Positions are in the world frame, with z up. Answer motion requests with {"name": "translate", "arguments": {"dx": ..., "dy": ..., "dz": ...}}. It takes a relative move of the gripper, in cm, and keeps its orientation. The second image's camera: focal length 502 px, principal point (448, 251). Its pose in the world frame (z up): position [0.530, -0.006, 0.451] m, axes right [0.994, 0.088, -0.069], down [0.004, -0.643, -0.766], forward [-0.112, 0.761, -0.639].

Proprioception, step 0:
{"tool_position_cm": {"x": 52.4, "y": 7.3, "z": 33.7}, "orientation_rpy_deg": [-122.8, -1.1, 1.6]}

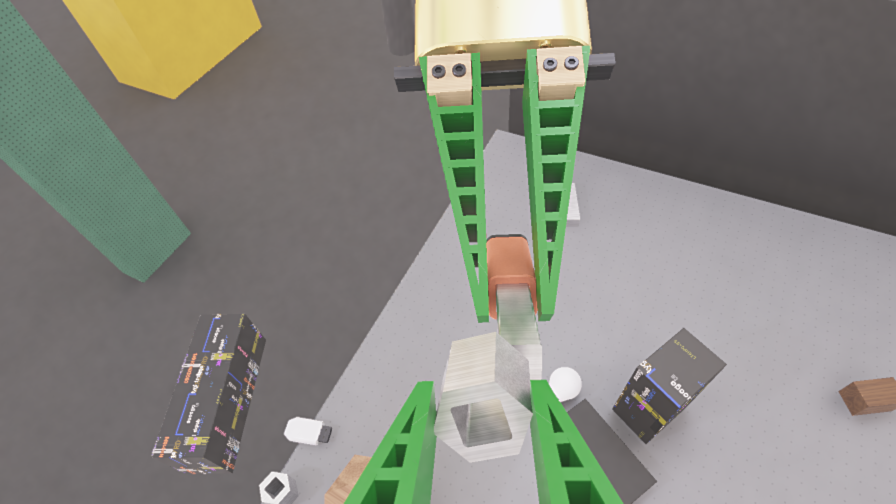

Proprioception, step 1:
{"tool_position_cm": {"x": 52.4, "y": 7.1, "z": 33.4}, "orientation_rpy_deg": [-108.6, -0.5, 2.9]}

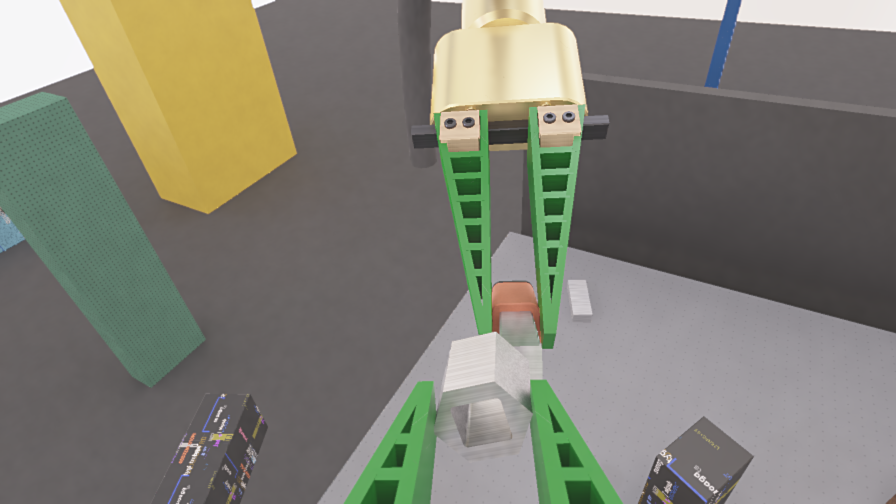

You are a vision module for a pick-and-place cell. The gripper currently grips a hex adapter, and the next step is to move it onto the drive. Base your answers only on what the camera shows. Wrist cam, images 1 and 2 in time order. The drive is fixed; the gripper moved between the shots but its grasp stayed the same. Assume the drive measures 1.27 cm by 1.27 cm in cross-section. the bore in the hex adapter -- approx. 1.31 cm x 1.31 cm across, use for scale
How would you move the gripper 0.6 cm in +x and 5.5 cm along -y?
{"name": "translate", "arguments": {"dx": 0.6, "dy": -5.5, "dz": 0.0}}
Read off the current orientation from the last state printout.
[-108.6, -0.5, 2.9]
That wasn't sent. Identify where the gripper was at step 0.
{"x": 52.4, "y": 7.3, "z": 33.7}
